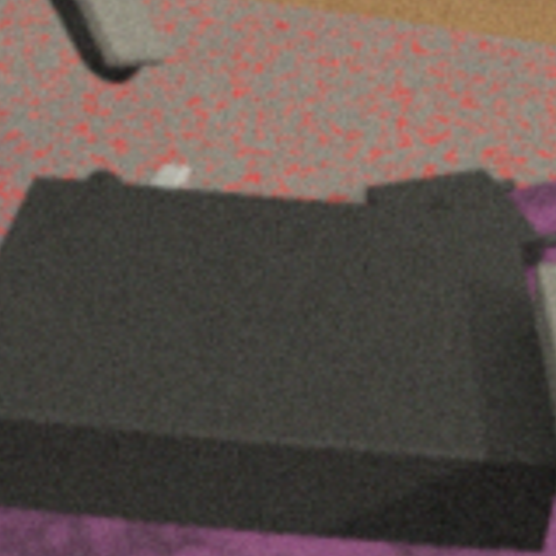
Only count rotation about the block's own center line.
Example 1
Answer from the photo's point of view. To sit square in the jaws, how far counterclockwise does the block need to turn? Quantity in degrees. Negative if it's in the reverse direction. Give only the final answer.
5.5

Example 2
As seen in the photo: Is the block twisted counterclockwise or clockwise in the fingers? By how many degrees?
clockwise, 5.5 degrees

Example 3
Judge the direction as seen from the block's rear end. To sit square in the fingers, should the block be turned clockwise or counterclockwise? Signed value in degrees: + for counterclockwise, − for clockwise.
5.5
